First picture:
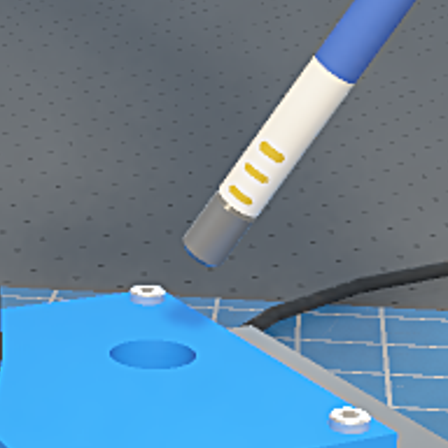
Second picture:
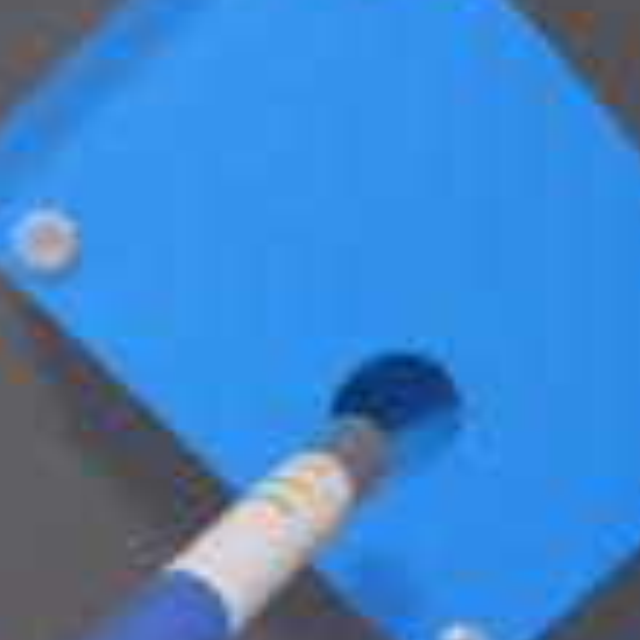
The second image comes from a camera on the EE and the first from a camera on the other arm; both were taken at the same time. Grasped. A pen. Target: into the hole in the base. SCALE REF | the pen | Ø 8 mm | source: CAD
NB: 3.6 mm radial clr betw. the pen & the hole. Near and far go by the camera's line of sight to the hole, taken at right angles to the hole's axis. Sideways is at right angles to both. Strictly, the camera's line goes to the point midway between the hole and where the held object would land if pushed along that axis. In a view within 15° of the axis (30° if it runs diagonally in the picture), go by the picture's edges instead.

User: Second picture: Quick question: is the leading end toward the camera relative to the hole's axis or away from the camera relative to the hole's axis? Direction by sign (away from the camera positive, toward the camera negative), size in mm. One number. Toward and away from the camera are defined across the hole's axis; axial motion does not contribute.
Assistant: -8.8
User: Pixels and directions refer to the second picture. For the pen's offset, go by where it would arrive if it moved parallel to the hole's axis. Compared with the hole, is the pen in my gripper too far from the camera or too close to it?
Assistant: It's too close to the camera.
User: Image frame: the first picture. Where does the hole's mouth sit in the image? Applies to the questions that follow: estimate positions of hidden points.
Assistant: (152, 354)
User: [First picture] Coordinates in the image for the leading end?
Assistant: (199, 255)
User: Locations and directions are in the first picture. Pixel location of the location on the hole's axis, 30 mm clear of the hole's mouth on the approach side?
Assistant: (158, 188)
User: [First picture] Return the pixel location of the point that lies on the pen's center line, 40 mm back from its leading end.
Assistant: (333, 70)
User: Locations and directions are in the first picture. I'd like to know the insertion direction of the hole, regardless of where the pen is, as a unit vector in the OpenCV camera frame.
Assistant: [-0.03, 0.98, 0.17]
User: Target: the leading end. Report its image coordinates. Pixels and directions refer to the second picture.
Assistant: (357, 449)
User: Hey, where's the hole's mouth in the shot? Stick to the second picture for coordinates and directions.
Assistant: (396, 416)
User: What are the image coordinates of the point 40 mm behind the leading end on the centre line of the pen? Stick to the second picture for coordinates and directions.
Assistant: (188, 613)
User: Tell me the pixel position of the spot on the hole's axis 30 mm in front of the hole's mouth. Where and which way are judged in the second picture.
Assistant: (464, 533)
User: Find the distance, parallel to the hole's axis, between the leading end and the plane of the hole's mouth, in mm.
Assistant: 20.4 mm
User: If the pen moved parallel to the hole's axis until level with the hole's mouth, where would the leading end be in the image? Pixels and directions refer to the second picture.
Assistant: (318, 376)
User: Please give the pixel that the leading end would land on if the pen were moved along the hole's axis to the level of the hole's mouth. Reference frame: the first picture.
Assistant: (195, 369)
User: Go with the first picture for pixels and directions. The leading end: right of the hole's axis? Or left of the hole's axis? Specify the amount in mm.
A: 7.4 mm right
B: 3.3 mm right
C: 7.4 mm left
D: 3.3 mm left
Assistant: A
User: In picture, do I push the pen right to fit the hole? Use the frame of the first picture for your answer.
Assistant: No
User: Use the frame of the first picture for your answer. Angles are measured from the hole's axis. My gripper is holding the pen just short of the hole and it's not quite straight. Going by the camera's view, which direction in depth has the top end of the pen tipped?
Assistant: Toward the camera
